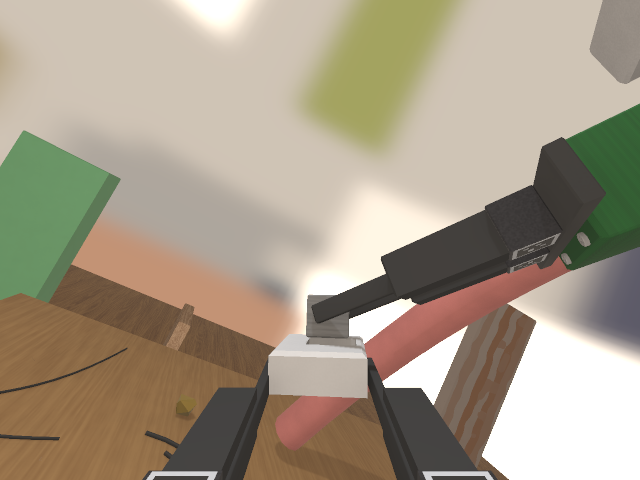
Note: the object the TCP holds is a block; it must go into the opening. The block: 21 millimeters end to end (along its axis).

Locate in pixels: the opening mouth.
(331, 341)
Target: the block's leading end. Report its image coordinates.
(327, 337)
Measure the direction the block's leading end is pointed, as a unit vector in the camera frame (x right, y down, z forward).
[-0.03, 0.97, -0.24]
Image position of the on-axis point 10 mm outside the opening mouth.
(331, 321)
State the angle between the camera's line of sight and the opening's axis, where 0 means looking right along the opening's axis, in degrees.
78.1
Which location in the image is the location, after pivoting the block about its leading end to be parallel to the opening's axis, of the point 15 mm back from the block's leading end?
(328, 307)
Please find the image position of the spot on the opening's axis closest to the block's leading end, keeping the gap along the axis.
(331, 337)
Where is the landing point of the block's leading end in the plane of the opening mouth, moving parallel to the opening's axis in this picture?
(327, 341)
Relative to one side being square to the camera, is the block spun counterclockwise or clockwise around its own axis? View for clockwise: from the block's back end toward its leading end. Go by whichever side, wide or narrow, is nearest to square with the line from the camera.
clockwise
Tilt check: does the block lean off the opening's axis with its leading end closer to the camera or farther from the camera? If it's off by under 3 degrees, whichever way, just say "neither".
closer
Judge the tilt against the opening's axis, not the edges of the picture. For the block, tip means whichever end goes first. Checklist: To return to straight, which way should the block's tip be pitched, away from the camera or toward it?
The tip should be pitched 8.3° away from the camera.
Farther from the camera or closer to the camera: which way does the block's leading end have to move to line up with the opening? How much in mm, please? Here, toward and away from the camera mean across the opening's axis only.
Can't tell exactly from this view: probably between 3.0 mm closer and 7.0 mm farther. I'd look again from closer, or from another side.
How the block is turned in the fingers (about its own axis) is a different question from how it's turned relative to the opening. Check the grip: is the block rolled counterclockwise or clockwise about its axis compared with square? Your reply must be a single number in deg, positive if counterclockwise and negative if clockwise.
20.8
